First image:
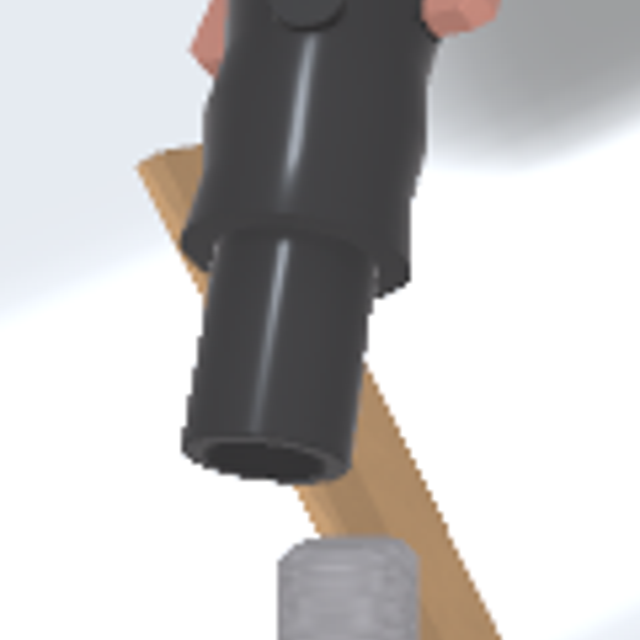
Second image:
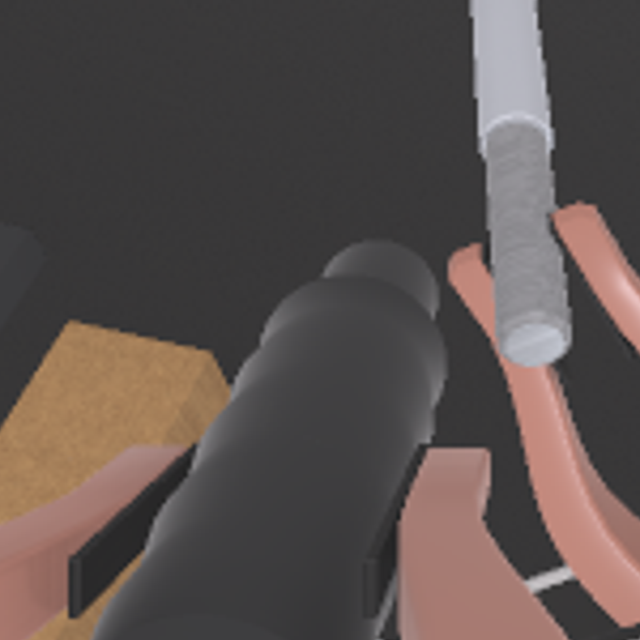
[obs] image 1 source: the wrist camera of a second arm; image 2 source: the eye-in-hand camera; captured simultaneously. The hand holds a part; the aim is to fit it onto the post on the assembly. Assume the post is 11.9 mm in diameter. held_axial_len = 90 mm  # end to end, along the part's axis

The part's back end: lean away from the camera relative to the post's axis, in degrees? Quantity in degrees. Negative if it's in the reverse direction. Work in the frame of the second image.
-21
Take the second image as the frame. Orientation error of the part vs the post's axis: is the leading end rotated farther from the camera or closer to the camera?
Farther
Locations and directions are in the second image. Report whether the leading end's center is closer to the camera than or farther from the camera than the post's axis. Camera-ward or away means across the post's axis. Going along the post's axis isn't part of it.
Closer
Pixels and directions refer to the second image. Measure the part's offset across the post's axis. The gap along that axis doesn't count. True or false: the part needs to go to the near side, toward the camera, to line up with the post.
False
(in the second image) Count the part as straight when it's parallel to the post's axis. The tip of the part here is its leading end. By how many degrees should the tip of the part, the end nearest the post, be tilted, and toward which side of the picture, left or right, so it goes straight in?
6° to the left
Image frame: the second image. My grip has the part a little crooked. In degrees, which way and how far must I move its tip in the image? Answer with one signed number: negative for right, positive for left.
6°
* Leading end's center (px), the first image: (265, 461)
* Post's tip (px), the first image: (348, 542)
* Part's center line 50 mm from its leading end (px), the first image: (332, 32)
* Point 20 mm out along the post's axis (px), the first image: (348, 307)
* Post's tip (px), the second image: (534, 345)
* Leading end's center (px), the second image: (379, 294)
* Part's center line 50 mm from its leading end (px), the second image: (308, 475)
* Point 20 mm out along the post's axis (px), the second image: (543, 445)
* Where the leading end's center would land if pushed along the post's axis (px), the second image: (380, 271)
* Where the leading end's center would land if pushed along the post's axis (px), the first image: (265, 512)
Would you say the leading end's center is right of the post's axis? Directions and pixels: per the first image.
No
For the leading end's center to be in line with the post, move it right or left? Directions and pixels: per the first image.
Right
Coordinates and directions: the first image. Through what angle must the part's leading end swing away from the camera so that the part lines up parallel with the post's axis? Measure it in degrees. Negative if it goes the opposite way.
+20
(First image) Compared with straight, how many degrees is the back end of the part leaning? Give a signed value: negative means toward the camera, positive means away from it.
+20°
